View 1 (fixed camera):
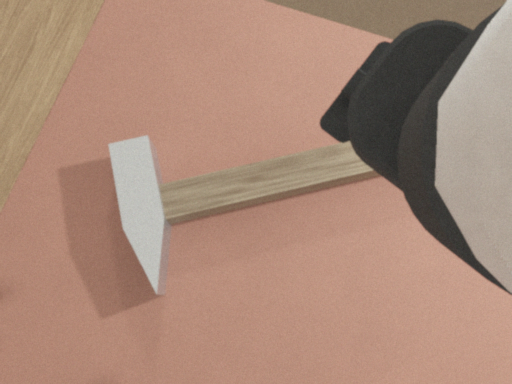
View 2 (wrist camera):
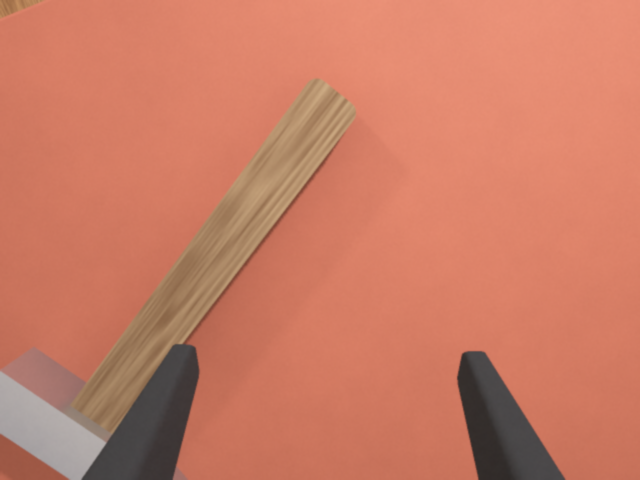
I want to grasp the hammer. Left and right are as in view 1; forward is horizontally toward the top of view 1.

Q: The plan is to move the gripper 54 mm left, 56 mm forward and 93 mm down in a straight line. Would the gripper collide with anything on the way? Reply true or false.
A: false
